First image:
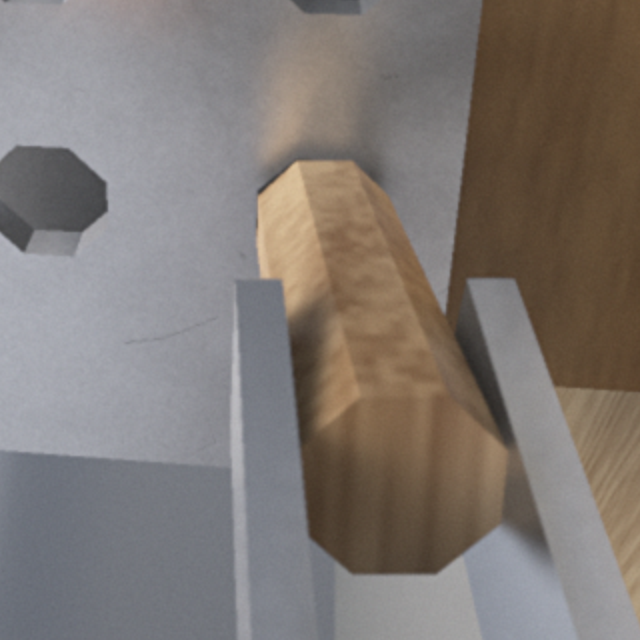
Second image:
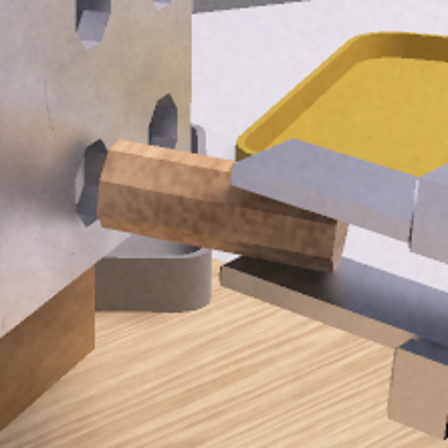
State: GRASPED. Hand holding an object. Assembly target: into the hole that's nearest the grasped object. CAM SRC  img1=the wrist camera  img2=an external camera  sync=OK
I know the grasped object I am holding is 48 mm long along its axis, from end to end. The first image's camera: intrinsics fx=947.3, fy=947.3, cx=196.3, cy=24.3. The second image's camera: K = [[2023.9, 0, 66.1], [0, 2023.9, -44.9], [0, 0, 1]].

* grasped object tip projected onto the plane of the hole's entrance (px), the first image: (321, 208)
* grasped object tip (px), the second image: (110, 183)
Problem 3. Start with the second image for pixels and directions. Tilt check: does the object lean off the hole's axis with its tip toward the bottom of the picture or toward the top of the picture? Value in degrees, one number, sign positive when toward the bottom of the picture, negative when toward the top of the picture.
-2.6
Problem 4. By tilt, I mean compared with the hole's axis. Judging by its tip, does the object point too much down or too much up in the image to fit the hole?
up
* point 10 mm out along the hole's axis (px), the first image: (323, 260)
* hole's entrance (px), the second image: (93, 182)
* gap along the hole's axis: 3.2 mm
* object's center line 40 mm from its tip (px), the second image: (300, 219)
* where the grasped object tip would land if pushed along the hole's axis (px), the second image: (96, 181)
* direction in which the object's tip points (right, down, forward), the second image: [-0.95, -0.15, 0.28]
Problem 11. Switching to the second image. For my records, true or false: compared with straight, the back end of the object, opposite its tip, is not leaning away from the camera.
False
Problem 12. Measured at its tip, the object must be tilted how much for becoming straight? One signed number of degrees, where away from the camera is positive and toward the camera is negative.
+8.2°
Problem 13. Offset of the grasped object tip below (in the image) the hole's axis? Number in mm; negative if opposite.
-0.4
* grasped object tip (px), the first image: (322, 221)
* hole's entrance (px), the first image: (321, 216)
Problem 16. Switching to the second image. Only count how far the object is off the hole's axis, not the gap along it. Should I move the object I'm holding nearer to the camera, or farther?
I should move it nearer.
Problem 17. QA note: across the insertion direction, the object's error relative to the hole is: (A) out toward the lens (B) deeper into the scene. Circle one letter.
B
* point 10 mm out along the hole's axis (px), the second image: (138, 189)
